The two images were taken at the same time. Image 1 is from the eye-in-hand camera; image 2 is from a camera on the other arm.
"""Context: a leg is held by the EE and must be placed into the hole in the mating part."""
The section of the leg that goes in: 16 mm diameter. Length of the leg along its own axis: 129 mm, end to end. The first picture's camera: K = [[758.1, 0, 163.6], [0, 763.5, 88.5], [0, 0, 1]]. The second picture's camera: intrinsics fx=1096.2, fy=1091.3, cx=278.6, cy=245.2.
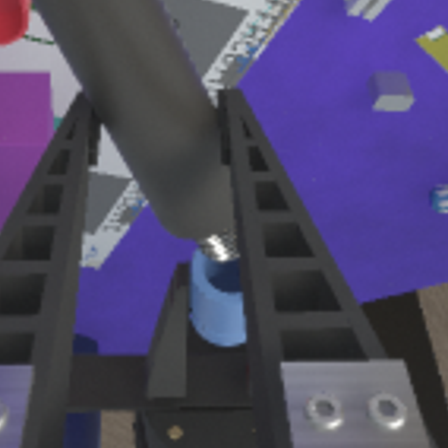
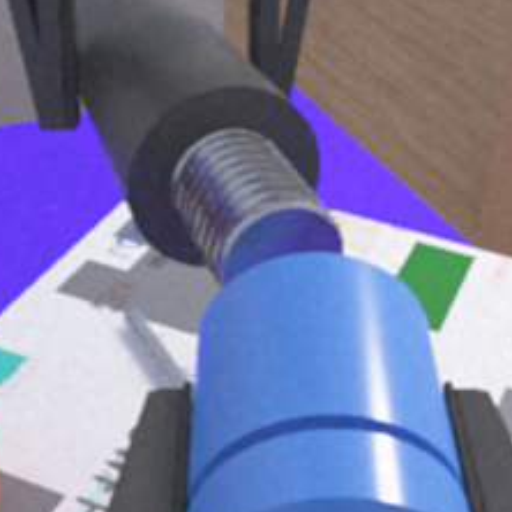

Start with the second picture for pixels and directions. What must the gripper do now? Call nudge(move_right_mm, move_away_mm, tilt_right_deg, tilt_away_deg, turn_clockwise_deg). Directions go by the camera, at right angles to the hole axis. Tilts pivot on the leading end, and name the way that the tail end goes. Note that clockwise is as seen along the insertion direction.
nudge(2.6, -0.8, 18, -2, 0)
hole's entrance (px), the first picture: (230, 266)
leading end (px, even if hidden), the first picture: (224, 237)
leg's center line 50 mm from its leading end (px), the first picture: (167, 130)
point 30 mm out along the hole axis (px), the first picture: (237, 216)
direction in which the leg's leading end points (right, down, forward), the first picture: [0.33, 0.64, 0.70]
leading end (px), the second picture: (283, 263)
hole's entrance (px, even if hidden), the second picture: (312, 345)
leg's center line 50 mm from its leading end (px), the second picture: (172, 101)
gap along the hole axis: 16.2 mm
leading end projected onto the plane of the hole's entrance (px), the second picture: (288, 353)
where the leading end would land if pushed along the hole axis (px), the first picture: (222, 263)
